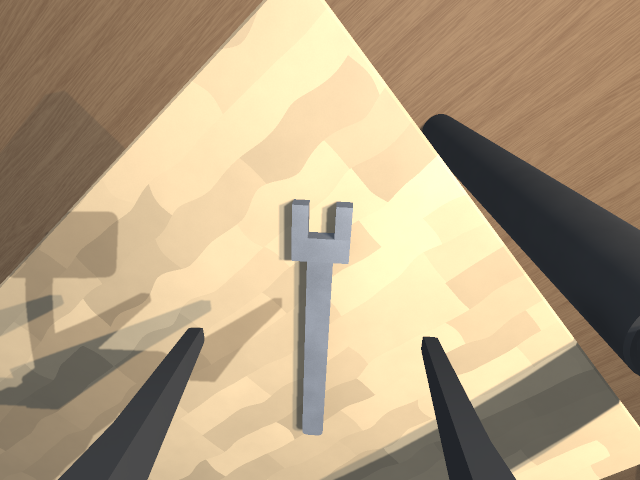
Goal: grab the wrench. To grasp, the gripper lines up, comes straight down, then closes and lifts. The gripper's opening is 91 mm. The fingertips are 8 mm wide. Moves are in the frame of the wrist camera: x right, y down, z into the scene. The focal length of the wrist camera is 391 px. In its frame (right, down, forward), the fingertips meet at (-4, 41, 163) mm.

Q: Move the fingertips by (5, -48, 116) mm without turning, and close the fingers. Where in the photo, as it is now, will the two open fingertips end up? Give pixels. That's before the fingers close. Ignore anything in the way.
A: (258, 227) and (386, 231)

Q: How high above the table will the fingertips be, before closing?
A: 6 mm

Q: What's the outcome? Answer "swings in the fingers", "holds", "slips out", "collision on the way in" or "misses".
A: swings in the fingers
